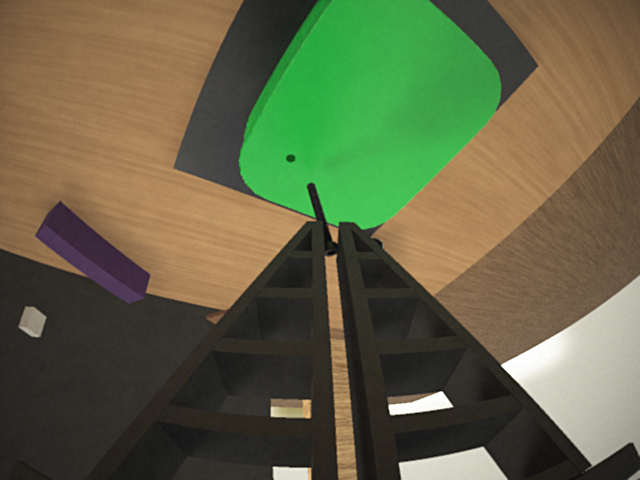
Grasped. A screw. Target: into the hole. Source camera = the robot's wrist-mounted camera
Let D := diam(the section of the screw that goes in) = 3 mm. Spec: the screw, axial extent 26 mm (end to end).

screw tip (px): [310, 185]
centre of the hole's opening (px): [290, 158]
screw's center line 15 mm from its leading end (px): [321, 221]
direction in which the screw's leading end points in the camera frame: [-0.22, -0.82, 0.53]
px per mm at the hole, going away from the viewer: 2.6
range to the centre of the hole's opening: 9.9 cm
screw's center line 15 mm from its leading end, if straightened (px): [314, 218]
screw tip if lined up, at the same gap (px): [291, 167]
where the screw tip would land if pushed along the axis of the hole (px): [309, 176]
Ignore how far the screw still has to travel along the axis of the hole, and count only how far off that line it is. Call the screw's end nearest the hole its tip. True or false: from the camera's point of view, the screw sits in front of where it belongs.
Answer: False
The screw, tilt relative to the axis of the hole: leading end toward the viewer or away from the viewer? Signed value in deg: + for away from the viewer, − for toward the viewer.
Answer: -7
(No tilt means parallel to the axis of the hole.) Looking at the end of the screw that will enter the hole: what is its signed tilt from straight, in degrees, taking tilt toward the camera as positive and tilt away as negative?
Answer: 7°
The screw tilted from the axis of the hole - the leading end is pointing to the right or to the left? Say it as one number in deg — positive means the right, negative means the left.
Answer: -8
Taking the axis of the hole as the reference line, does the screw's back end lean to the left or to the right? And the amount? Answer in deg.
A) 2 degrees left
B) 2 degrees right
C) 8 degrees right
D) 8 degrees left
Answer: C
